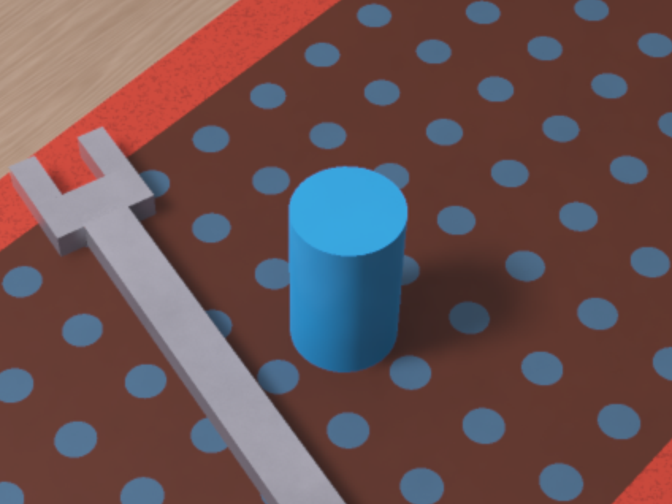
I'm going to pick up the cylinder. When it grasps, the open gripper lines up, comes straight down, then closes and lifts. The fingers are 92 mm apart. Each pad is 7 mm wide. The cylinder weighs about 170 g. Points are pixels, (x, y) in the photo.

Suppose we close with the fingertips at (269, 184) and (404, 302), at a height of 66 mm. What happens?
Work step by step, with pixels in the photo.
Way in: clear.
The fingers overlap it by 21 mm from their tips.
Width at the pads: 52 mm
Once gripped, the pads press on it head-on.
Weight: about 170 g
Center of mass: (345, 272), 4 mm horizontally from the middle of where it's gripped
The pads can hold that.
Answer: It's held firmly, and lifts cleanly.
